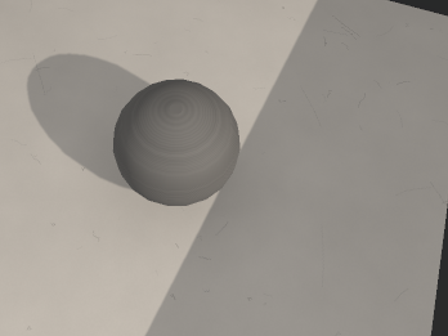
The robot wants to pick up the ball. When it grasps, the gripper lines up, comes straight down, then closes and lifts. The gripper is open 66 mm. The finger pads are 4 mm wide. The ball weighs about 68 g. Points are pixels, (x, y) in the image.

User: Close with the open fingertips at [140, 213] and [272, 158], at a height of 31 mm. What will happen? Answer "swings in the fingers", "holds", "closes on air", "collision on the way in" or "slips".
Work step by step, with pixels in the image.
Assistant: Way in: clear.
The fingers overlap it by 16 mm from their tips.
They meet a corner or a slope.
That's too steep for friction to hold.
Answer: slips
